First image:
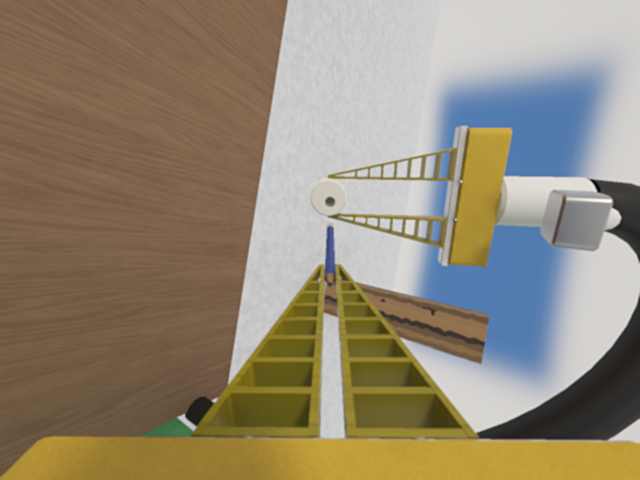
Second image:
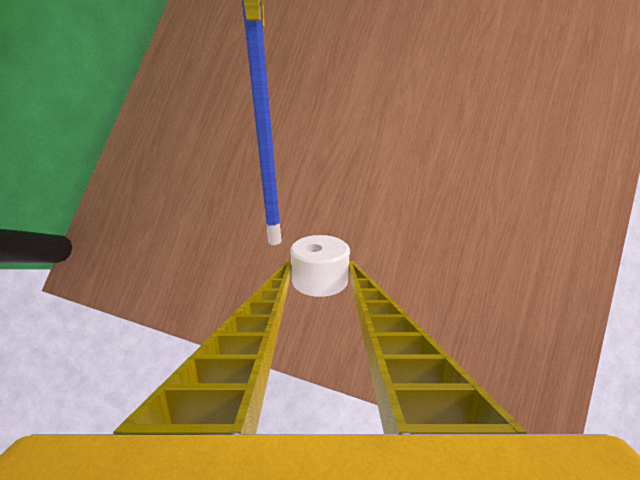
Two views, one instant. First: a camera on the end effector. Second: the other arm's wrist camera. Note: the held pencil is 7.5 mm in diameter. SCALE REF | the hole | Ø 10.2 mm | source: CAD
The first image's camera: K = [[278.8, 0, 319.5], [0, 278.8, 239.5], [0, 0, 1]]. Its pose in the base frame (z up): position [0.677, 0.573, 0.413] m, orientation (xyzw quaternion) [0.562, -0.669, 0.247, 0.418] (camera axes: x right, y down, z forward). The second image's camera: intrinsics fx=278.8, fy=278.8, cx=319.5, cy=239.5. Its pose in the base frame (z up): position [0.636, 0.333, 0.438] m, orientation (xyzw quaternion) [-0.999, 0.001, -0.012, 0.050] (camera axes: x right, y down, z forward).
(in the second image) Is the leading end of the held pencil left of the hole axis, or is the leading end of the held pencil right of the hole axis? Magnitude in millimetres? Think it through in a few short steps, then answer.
Leading end at (275, 243), hole at (313, 247)
Gap along the axis ≈ 3.3 mm
Pushed straight in, it lands at (275, 248)
Its miss has a component of 38.4 px left
Scale that way ≈ 1.71 px/mm
Offset = 38.4 / 1.71 = 22.5 mm
So: left, 22.5 mm
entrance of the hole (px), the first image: (330, 201)
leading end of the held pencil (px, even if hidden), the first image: (330, 225)
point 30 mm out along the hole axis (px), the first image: (330, 207)
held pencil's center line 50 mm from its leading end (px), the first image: (330, 242)
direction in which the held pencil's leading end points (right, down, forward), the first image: [0.04, -0.31, 0.95]
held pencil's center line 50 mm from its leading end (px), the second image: (266, 154)
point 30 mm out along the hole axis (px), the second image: (313, 198)
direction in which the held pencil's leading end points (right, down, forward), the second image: [0.02, 0.90, 0.43]
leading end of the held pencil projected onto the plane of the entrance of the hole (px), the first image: (330, 224)
